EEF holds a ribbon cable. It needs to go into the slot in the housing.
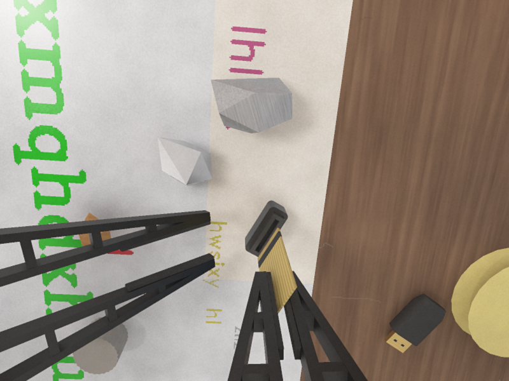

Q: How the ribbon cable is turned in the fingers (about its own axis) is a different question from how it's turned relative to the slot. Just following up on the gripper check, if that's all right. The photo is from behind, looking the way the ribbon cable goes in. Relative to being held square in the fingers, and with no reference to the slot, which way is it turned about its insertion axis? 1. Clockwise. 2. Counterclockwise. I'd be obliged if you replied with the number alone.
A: 1
